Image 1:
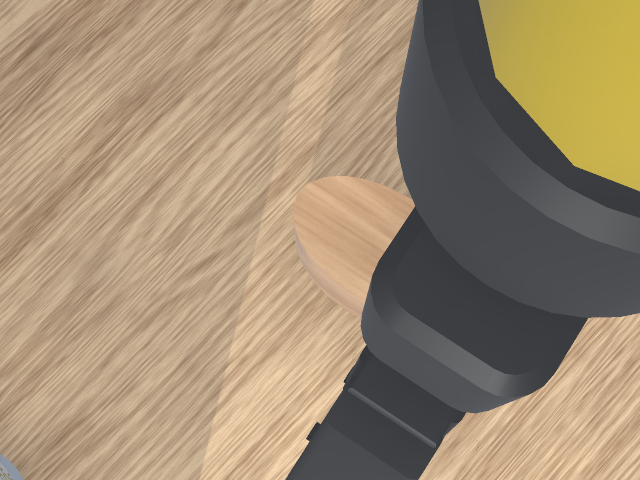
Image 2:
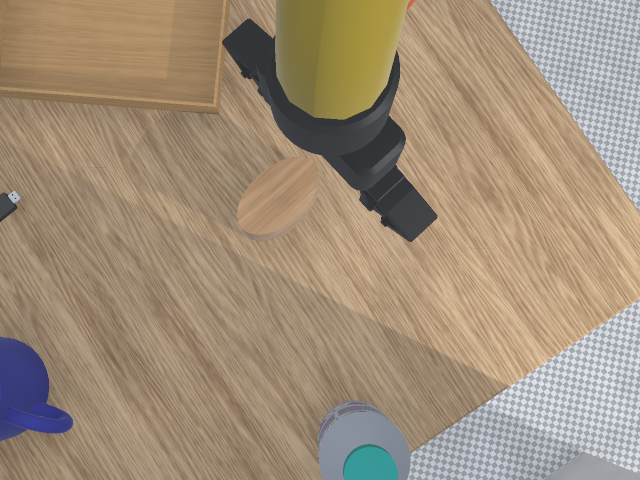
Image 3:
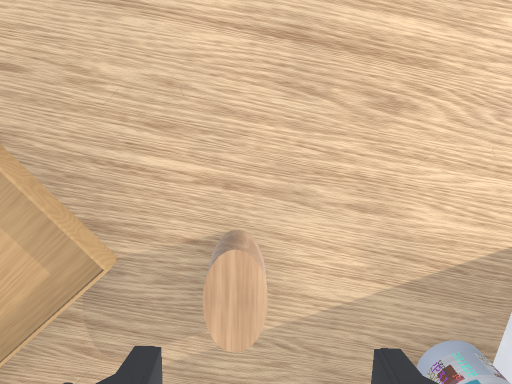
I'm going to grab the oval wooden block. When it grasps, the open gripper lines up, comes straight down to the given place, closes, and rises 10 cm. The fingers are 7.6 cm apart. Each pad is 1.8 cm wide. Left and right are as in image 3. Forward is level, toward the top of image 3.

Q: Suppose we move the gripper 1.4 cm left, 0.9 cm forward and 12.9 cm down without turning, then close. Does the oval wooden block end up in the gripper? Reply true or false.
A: false
